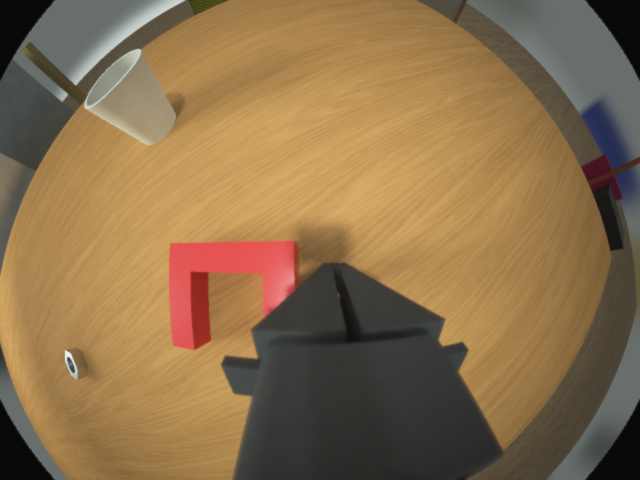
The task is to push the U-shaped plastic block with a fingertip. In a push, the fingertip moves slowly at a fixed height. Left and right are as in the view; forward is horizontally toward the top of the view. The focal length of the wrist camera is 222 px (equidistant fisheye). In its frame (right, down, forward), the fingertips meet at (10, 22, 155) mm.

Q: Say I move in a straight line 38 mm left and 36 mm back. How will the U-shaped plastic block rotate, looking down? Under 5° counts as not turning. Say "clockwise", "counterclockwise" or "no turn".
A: clockwise

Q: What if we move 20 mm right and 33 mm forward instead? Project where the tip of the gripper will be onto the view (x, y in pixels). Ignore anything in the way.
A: (361, 226)

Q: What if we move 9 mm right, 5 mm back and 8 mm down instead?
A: (345, 278)
